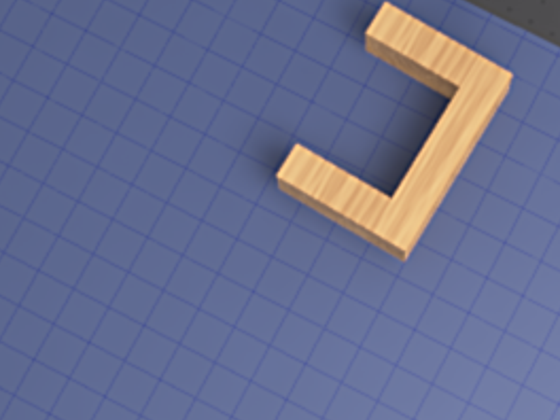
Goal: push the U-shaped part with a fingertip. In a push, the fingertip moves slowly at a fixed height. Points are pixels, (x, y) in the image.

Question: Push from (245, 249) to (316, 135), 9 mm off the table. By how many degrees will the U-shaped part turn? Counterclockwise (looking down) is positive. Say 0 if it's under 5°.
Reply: -17
